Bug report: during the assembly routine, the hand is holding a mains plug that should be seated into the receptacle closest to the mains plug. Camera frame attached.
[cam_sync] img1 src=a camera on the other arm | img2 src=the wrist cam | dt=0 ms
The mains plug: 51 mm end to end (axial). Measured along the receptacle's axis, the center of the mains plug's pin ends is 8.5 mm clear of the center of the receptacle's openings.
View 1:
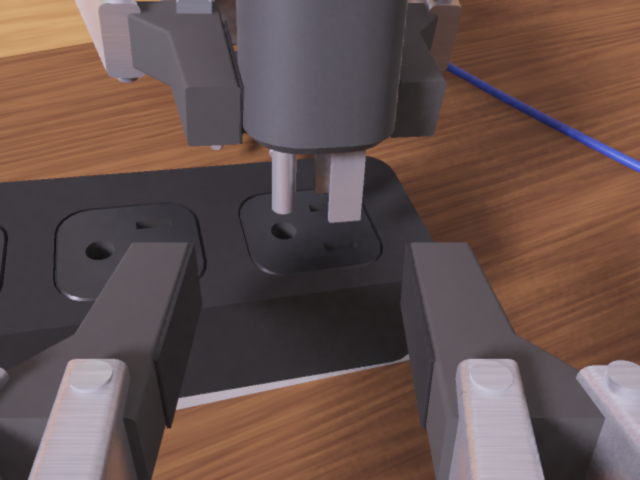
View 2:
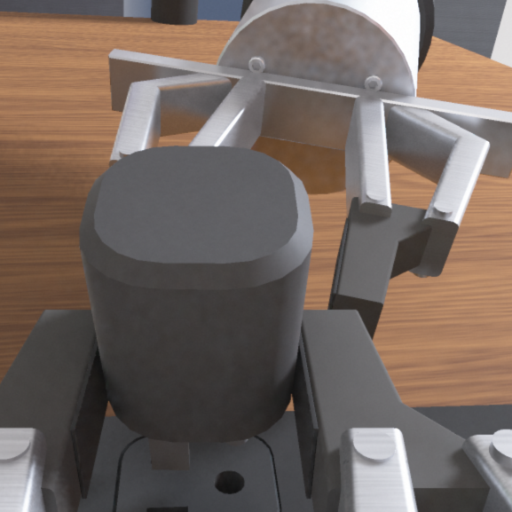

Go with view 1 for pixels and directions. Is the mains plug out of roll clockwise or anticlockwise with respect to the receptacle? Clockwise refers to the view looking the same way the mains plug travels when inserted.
clockwise
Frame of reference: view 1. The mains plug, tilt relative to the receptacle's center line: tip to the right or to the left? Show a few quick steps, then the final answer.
Tip at (311, 208)
30 mm back along its center line: (317, 62)
If it were straight, that would be at (327, 76)
The difference has a component of 12.1 px to the left
At about 5.63 px/mm, that's 12.1 / 5.63 = 2.1 mm
Its rear end leans asin(2.1 / 30) = 4° that way, so its tip points to the right
Answer: right
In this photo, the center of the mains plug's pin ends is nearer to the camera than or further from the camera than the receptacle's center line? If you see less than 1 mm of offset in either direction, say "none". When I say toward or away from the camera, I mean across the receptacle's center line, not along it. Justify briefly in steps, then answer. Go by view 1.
View 1: tip at (311, 208), receptacle at (309, 227)
View 2: tip at (202, 436), receptacle at (196, 483)
Let g be the gap along the axis, d the offset away from view 1's camera, and s the offset to the right in view 1
s ≈ -0.1 mm
In view 1 it looks 4.1 mm out along the axis: 0.75 g + 0.67 d = 4.1
In view 2 it looks 8.0 mm out along the axis: 0.68 g - 0.69 d + 0.25 s = 8.0
Solving: g = 8.4 mm, d = -3.3 mm
Answer: nearer
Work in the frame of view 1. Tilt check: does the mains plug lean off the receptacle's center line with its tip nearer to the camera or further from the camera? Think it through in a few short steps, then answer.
Tip at (311, 208)
30 mm back along its center line: (317, 62)
If it were straight, that would be at (327, 76)
The difference has a component of 16.8 px further from the camera
At about 2.72 px/mm, that's 16.8 / 2.72 = 6.2 mm
Its rear end leans asin(6.2 / 30) = 12° that way, so its tip points nearer to the camera
Answer: nearer
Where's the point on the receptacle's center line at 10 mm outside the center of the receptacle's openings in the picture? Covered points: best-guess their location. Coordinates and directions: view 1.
(314, 192)
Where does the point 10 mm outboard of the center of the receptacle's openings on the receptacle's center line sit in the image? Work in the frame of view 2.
(195, 442)
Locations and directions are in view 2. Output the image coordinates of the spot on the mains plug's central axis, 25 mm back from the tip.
(200, 341)
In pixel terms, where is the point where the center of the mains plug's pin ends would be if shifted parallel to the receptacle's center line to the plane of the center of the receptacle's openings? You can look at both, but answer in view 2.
(203, 470)
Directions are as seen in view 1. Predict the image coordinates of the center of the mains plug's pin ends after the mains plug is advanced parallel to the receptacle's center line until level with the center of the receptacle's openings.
(308, 238)
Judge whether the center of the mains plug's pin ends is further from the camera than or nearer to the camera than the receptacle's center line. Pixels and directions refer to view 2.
further
